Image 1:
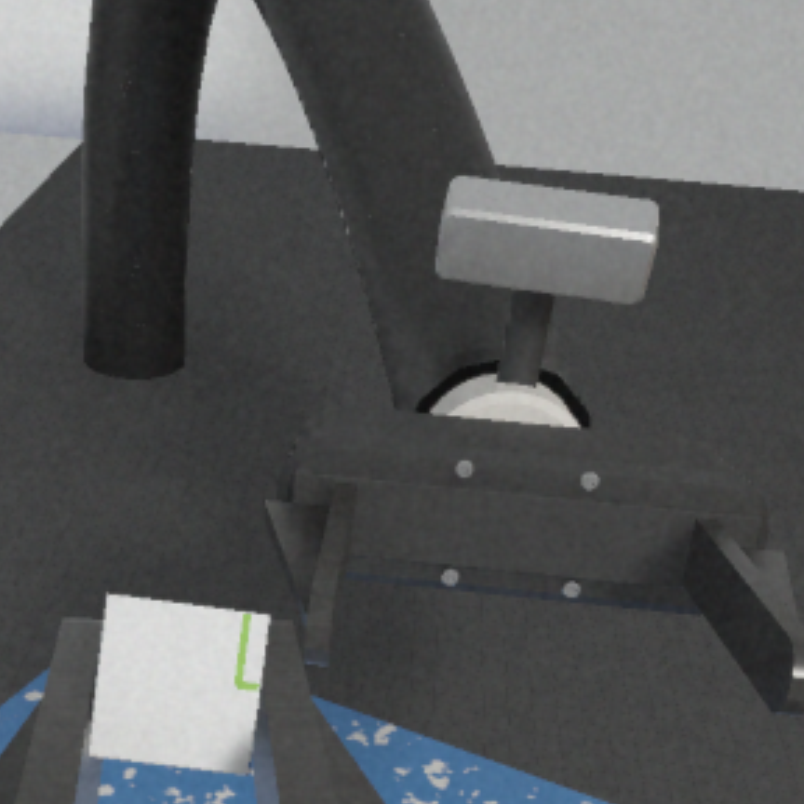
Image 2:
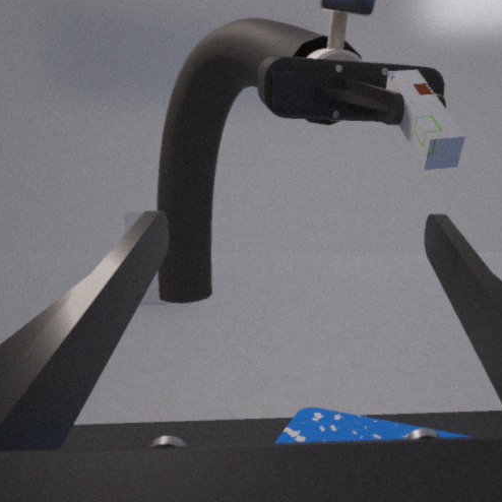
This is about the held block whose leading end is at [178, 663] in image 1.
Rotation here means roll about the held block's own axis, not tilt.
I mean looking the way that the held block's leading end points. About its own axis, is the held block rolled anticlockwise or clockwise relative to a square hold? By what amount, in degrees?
clockwise, 6.9°
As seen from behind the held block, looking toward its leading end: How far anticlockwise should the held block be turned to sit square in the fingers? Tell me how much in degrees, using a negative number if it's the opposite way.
6.9
